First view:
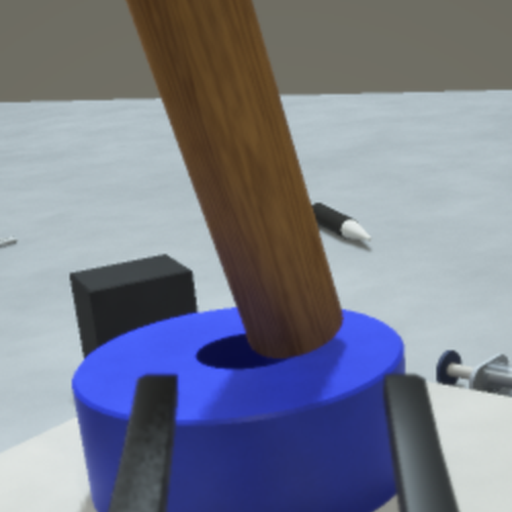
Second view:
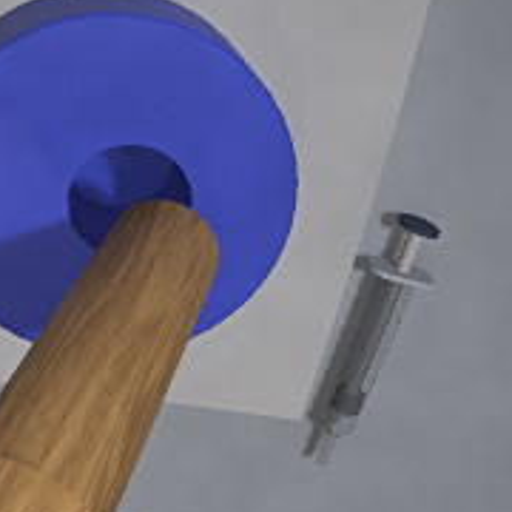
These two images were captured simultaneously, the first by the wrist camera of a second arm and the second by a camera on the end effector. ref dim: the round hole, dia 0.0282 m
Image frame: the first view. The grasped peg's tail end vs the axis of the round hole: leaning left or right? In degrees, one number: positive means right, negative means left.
-10.6

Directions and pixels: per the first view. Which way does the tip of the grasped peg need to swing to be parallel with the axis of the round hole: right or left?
Left

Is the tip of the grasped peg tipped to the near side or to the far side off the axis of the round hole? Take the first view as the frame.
Far side

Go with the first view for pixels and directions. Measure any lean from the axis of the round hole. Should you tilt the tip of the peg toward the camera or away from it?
toward

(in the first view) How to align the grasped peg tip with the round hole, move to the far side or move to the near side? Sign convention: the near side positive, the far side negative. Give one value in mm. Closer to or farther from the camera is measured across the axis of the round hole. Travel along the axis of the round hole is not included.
0.8
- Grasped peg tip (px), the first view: (295, 327)
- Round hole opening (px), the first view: (249, 349)
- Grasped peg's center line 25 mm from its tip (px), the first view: (269, 246)
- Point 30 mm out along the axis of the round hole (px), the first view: (236, 236)
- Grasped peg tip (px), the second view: (163, 251)
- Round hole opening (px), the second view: (130, 203)
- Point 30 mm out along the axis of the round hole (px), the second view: (144, 261)
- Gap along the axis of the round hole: 4.6 mm
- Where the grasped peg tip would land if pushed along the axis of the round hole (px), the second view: (161, 243)
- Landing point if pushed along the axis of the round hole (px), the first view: (297, 343)
